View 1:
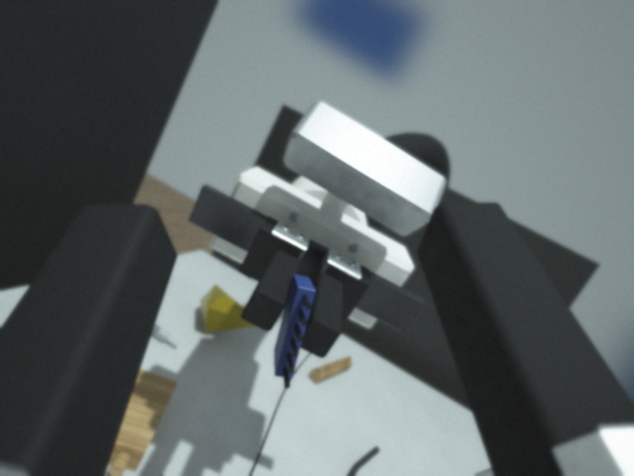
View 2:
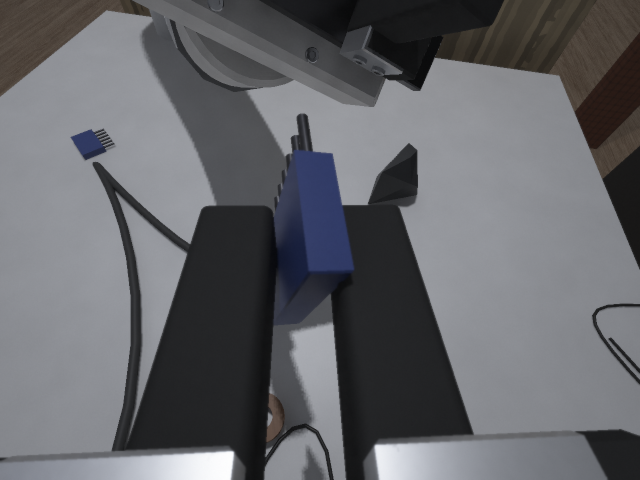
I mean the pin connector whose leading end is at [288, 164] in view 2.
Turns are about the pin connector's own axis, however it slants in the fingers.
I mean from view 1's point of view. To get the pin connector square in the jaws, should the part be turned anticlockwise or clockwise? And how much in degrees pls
clockwise, 13.5 deg
